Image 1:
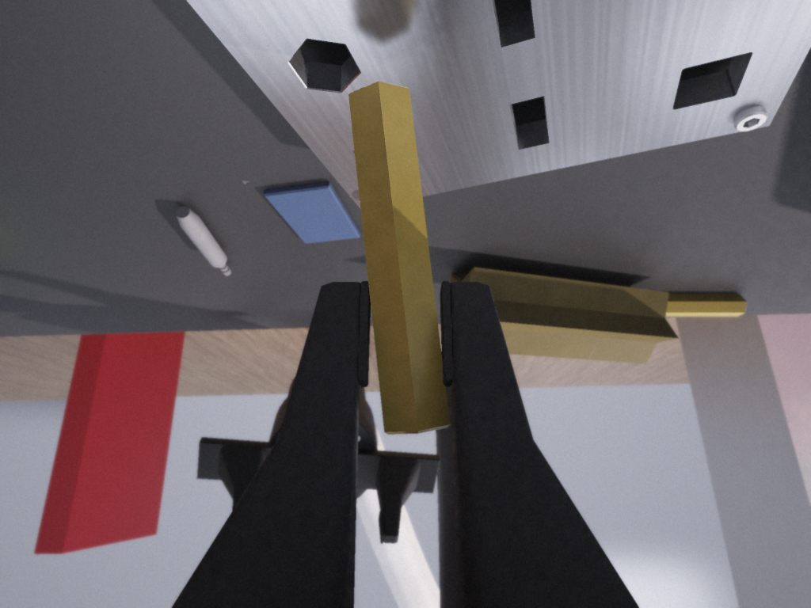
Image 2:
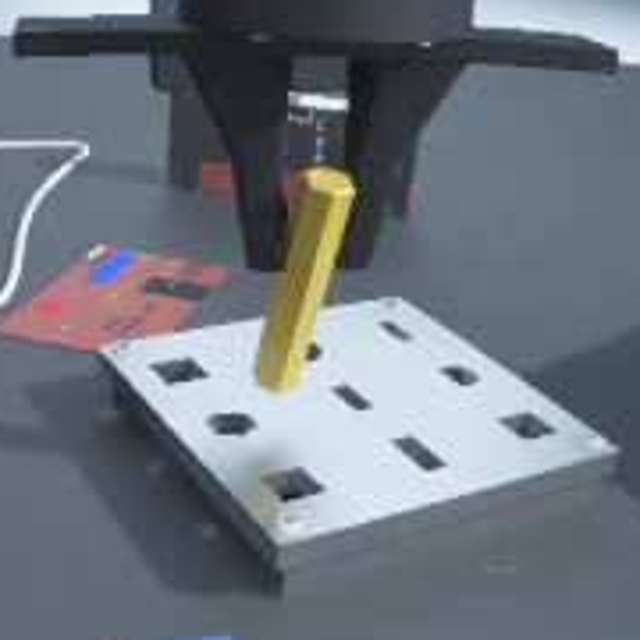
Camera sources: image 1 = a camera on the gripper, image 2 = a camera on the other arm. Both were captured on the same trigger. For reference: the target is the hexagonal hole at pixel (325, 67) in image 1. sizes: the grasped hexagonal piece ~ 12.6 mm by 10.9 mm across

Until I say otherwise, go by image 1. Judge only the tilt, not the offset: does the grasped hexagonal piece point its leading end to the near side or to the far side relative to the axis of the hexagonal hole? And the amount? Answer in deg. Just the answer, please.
Near side, 12°
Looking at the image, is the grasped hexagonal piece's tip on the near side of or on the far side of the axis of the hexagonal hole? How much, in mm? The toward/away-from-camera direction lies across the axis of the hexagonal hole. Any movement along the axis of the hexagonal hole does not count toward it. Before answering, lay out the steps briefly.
Image 1: leading end at (379, 98), hexagonal hole at (325, 67)
Image 2: leading end at (273, 380), hexagonal hole at (231, 422)
Let g be the gap along the axis, d the offset away from image 1's camera, and s the offset to the right in image 1
s ≈ 10.4 mm
In image 1 it looks 3.9 mm out along the axis: 0.7 g + 0.71 d - 0.05 s = 3.9
In image 2 it looks 11.6 mm out along the axis: 0.87 g - 0.5 d + 0.03 s = 11.6
Solving: g = 10.6 mm, d = -4.2 mm
Answer: Near side, 4.2 mm
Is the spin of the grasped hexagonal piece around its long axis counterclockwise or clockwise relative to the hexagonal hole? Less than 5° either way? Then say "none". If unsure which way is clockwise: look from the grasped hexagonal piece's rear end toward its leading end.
Clockwise
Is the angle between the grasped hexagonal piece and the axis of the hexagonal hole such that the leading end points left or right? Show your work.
Leading end at (379, 98)
50 mm back along its center line: (410, 370)
If it were straight, that would be at (379, 364)
The difference has a component of 37.4 px right
At about 6.19 px/mm, that's 37.4 / 6.19 = 6.0 mm
Its rear end leans asin(6.0 / 50) = 7° that way, so its leading end points left
Answer: Left
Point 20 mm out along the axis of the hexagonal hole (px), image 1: (320, 152)
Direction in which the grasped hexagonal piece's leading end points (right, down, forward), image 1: [-0.11, -0.99, 0.12]
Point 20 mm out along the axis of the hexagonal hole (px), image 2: (235, 353)
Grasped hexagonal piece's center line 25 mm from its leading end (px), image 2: (295, 302)
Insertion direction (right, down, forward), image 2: [-0.08, 0.85, 0.53]
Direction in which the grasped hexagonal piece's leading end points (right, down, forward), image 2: [-0.21, 0.70, 0.68]
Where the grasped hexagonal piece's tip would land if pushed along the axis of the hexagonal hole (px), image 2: (270, 416)
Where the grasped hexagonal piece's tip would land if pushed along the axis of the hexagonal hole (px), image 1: (379, 54)
